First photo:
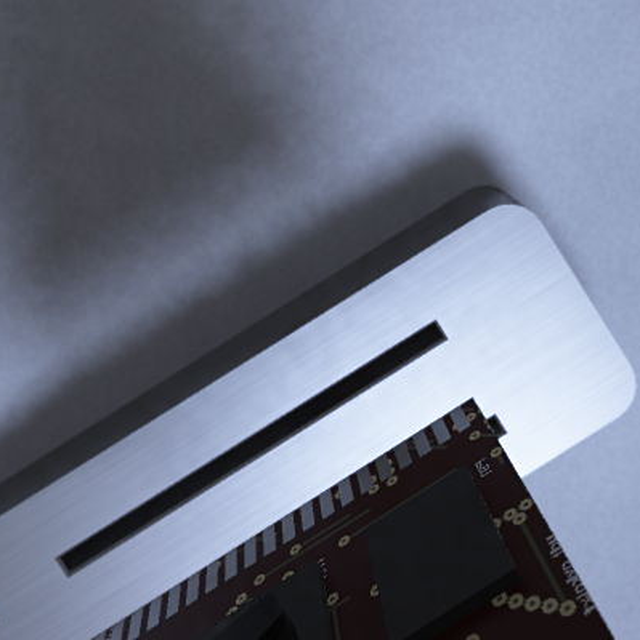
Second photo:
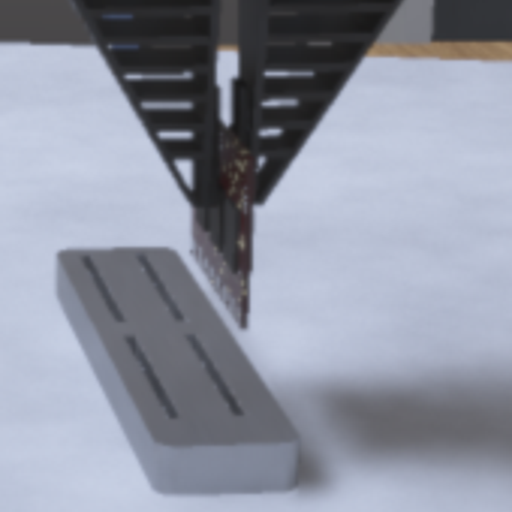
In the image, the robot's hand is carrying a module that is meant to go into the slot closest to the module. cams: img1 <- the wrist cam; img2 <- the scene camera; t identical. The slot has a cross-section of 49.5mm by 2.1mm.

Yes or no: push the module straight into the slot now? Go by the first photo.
Yes. It's lined up and straight, so push it straight in.
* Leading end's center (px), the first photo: (249, 546)
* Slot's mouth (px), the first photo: (251, 448)
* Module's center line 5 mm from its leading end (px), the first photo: (250, 584)
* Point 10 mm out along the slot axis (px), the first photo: (251, 501)
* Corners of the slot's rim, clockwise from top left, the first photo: (59, 558), (434, 323), (444, 338), (69, 573)
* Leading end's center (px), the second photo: (218, 290)
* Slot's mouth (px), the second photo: (214, 373)
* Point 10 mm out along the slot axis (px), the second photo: (216, 325)
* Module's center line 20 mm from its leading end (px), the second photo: (221, 192)
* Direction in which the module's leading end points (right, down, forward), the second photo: [-0.01, 0.96, 0.29]
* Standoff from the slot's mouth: 17 mm
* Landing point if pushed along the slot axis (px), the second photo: (215, 372)
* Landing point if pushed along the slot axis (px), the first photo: (250, 447)
